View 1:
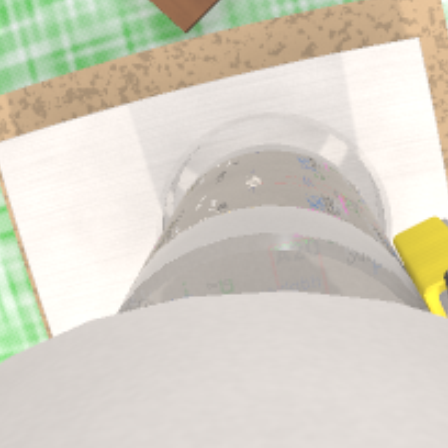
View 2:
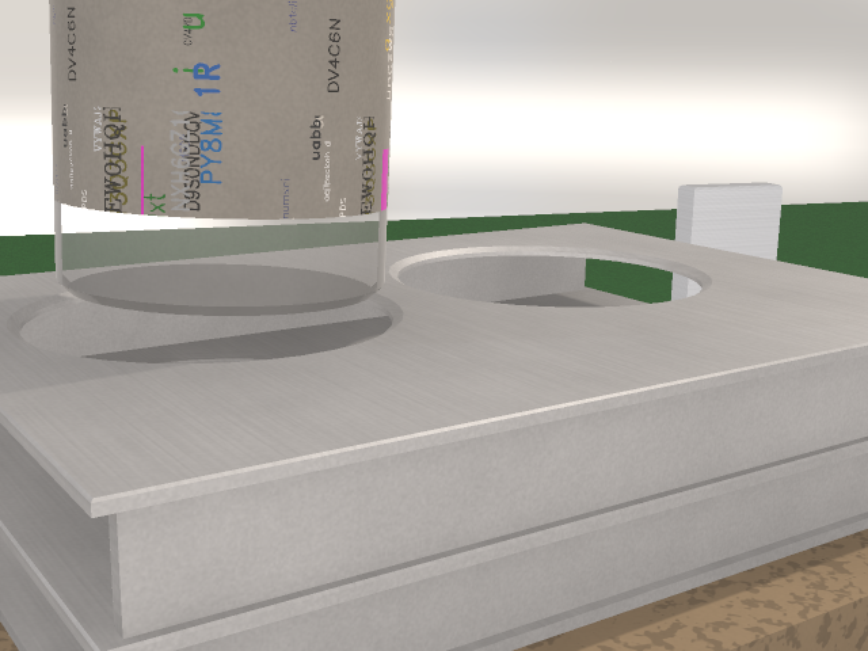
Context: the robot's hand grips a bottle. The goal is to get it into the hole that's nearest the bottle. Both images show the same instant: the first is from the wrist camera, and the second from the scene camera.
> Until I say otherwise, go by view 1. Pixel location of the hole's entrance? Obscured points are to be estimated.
[273, 231]
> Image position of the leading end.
[272, 243]
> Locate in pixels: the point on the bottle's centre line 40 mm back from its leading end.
[273, 284]
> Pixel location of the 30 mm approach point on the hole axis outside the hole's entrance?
[271, 254]
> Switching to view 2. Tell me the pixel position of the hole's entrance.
[210, 312]
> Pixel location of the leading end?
[224, 286]
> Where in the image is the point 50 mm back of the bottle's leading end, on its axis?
[226, 15]
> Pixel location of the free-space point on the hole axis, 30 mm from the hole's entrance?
[206, 153]
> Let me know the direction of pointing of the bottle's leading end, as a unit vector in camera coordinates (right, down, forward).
[-0.04, 0.98, 0.20]
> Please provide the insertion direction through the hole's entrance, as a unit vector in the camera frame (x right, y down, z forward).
[-0.02, 0.97, 0.24]
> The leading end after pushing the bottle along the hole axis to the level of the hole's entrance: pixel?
[224, 311]
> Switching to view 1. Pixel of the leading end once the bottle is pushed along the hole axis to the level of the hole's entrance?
[273, 239]
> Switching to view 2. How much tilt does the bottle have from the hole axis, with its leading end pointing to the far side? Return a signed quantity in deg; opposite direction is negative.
-2
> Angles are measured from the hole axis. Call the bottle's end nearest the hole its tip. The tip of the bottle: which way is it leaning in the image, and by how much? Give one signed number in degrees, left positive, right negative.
2°
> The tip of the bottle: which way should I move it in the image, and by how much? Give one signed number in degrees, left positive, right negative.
-2°
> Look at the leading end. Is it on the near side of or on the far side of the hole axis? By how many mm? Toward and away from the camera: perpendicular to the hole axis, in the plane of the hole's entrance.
0 mm
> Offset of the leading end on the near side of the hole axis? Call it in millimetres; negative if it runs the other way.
0
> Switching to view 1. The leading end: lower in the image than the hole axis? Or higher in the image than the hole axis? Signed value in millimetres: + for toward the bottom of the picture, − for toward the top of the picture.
3
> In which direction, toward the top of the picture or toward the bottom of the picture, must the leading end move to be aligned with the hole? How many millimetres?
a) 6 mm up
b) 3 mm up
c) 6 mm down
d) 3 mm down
b
